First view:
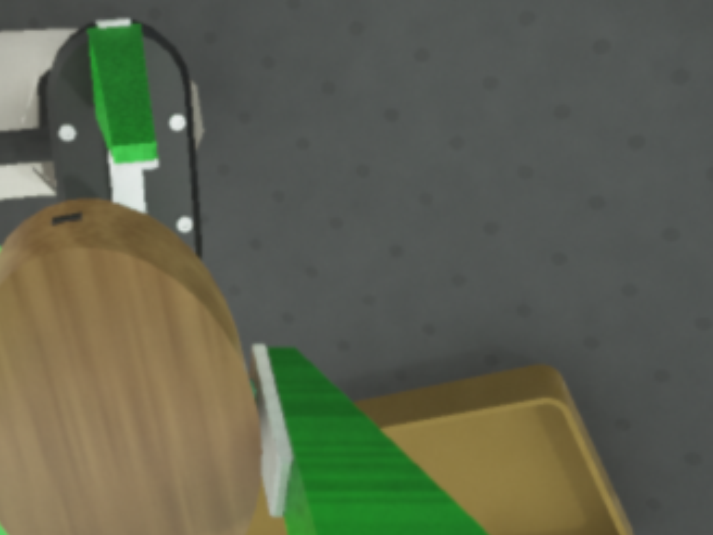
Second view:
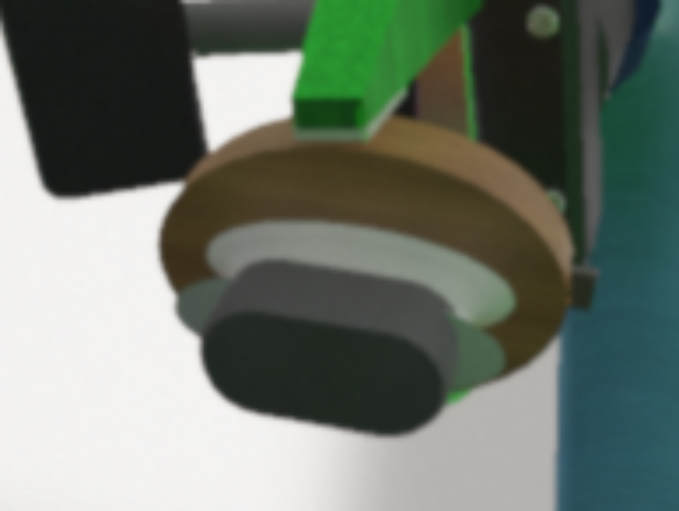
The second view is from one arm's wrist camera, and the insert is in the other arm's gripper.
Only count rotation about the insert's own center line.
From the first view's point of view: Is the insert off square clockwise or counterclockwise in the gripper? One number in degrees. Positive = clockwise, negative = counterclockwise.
-12

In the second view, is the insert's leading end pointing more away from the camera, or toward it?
toward

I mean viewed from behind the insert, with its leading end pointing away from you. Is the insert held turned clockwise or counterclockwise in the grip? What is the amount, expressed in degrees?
counterclockwise, 12°

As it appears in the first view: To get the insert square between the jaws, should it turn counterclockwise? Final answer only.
no
